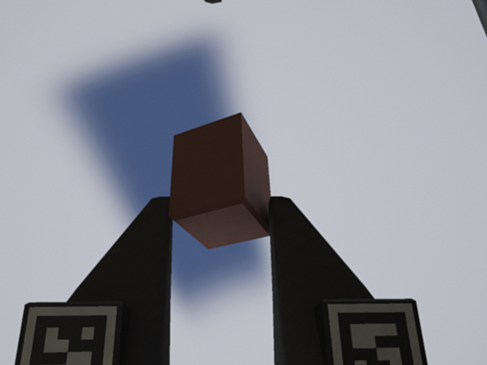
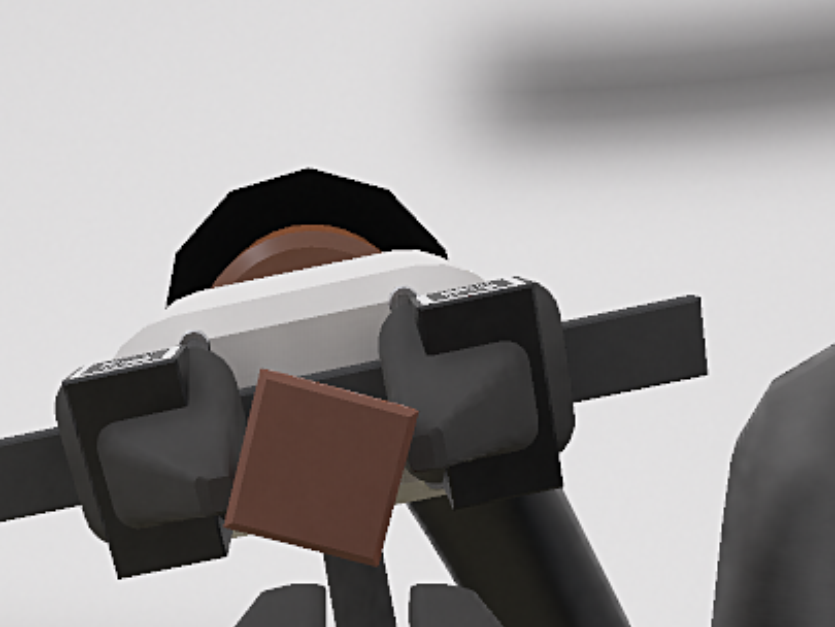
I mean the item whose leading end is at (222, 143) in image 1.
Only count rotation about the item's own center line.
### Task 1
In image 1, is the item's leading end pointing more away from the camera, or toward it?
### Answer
Away
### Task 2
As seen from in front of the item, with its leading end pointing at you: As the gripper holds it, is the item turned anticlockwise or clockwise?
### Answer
Clockwise
